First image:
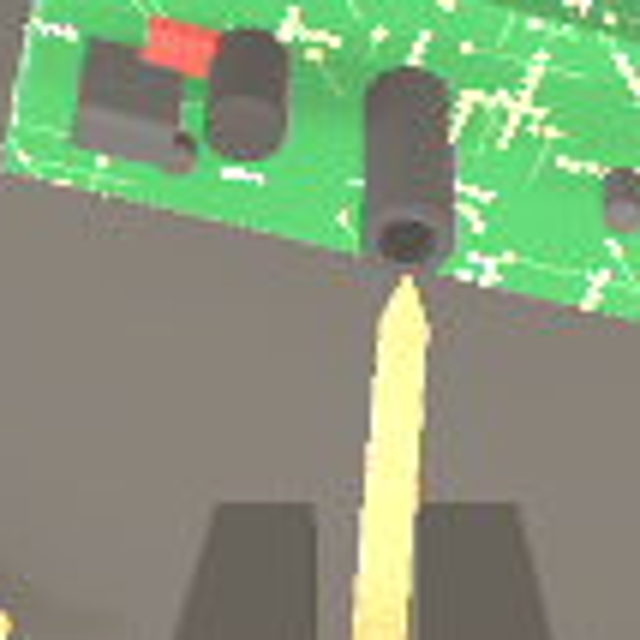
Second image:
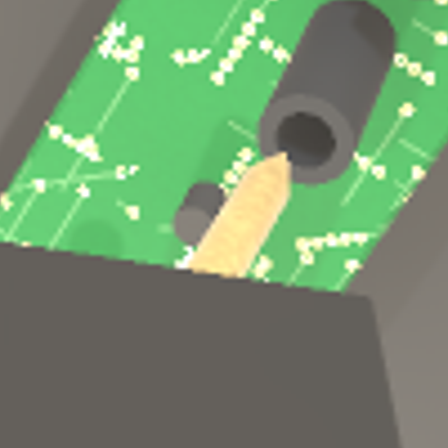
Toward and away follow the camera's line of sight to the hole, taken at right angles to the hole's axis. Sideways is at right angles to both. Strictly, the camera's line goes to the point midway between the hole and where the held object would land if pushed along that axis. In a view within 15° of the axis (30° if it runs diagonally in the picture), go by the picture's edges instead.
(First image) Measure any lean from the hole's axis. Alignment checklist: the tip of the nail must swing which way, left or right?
left

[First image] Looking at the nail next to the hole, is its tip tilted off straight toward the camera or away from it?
Its tip is tilted off toward the camera.

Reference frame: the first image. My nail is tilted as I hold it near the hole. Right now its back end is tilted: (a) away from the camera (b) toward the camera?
a

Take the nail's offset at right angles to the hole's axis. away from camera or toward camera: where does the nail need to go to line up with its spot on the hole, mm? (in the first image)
toward camera, 0.9 mm

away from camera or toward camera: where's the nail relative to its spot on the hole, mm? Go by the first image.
away from camera, 0.9 mm

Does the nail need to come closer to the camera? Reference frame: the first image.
Yes.
